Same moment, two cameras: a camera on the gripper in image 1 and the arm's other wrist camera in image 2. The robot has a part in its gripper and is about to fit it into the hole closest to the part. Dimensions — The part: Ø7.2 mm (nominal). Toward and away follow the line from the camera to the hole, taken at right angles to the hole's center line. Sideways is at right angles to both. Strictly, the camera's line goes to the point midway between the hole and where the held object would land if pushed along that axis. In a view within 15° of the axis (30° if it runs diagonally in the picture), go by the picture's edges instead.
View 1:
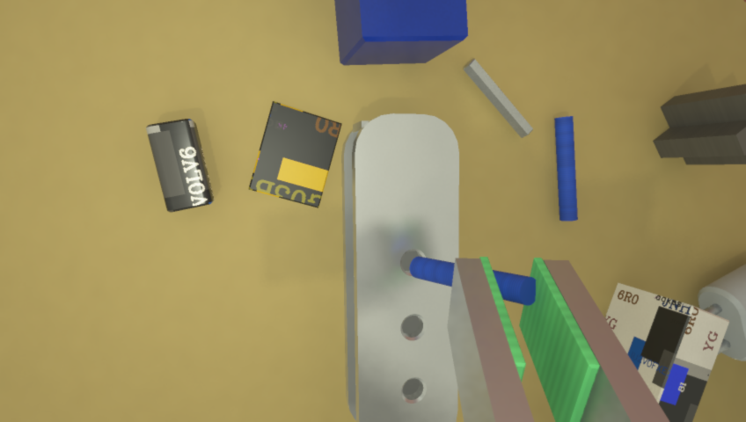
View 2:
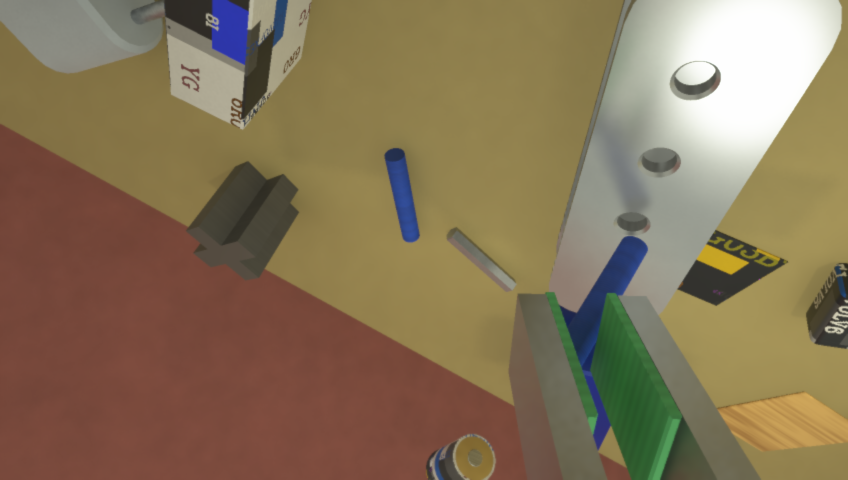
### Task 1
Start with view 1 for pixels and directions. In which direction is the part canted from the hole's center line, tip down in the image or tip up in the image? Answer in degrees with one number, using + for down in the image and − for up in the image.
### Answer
+11
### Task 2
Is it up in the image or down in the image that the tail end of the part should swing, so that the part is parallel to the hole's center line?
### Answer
down
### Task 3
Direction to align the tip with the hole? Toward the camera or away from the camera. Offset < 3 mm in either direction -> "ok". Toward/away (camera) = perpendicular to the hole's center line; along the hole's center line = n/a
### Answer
ok
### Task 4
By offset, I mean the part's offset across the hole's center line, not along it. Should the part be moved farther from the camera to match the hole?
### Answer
Yes
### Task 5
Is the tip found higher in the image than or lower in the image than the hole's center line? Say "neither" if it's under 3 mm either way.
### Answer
neither
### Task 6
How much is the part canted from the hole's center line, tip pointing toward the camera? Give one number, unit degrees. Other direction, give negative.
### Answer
+15
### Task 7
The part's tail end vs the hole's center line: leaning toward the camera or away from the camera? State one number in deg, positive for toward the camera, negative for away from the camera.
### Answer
-15
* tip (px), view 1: [418, 267]
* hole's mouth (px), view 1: [413, 262]
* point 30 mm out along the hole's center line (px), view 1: [450, 283]
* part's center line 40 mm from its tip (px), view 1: [517, 288]
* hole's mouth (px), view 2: [631, 224]
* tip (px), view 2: [634, 245]
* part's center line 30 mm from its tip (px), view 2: [585, 328]
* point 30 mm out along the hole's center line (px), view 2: [624, 313]
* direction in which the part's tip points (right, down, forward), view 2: [0.59, -0.66, 0.46]
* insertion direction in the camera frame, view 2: [0.30, -0.75, 0.59]
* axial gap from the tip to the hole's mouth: 8 mm
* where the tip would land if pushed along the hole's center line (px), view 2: [636, 225]
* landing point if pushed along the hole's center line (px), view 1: [410, 262]
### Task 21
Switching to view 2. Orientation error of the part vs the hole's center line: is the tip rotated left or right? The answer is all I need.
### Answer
right
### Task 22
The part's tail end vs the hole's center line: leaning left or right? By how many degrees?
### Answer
left, 19 degrees
